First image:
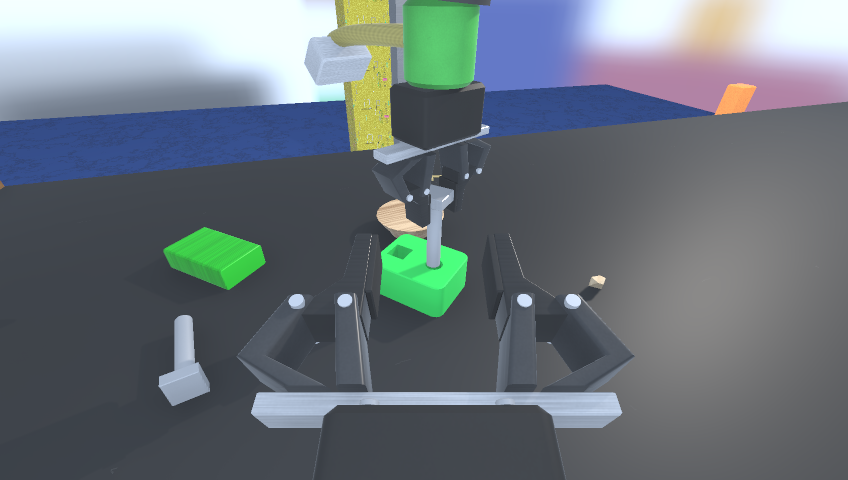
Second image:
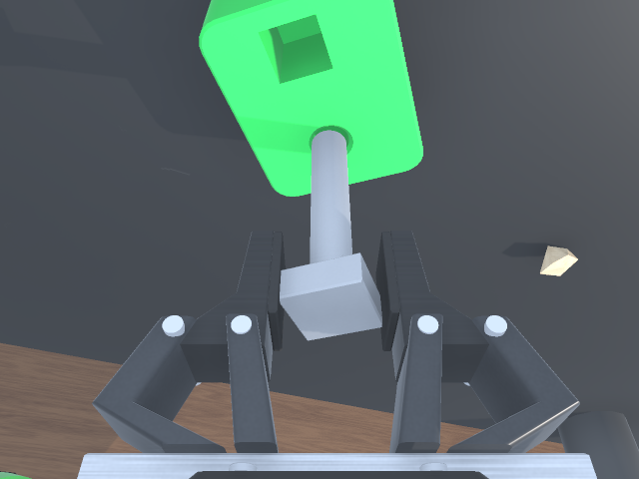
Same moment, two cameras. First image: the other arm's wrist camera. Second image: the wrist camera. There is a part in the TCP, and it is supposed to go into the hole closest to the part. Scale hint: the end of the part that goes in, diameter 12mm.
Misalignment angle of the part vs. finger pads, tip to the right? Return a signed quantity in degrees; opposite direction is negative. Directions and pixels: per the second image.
0
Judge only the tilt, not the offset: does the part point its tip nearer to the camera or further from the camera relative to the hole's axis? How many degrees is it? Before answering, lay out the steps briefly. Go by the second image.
If it were straight, the part would be seen about 38° from end-on
It's seen about 38° from end-on
Its back end leans 38 - 38 = 0°
Answer: 0 degrees
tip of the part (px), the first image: (433, 264)
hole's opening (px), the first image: (434, 264)
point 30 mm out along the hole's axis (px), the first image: (435, 235)
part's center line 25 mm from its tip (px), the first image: (433, 240)
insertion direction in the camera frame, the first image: [-0.01, 0.83, 0.56]
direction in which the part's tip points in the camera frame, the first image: [-0.01, 0.83, 0.56]
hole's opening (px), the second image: (331, 143)
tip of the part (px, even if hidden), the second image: (329, 142)
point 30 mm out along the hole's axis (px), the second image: (332, 204)
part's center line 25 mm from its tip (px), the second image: (330, 192)
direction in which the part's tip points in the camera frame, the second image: [0.00, -0.75, 0.66]
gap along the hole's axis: 0.1 mm
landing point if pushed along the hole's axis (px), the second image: (329, 142)
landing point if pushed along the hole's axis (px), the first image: (433, 264)
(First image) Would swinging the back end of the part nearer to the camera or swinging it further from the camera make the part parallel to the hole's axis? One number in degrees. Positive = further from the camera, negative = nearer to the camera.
0
